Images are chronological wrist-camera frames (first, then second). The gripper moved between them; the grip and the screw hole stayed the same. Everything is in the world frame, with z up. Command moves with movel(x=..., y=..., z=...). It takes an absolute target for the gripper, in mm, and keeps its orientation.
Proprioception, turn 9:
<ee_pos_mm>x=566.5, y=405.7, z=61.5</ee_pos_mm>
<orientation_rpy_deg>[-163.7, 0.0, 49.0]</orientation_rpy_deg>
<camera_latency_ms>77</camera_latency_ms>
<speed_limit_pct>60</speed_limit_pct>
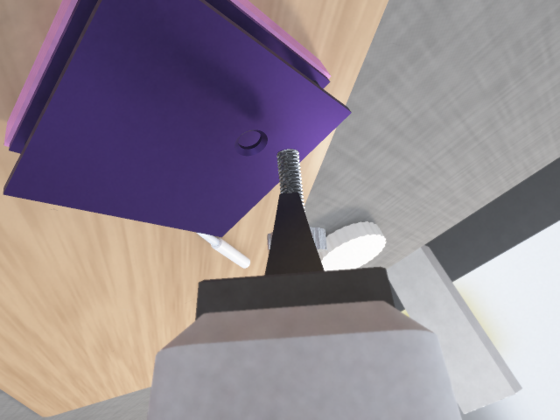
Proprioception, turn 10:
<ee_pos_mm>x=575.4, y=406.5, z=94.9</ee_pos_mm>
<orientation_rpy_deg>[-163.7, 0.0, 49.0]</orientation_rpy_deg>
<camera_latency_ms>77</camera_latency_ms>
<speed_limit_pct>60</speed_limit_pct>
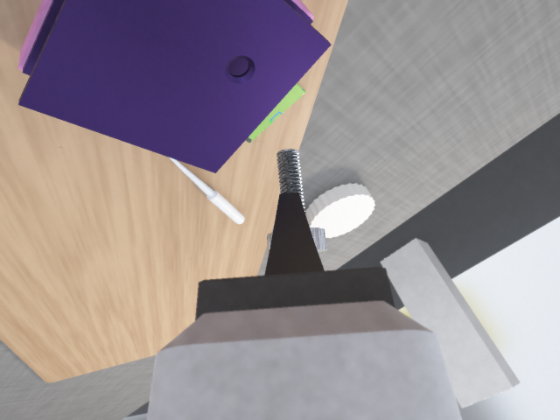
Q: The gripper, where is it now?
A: x=575.4, y=406.5, z=94.9
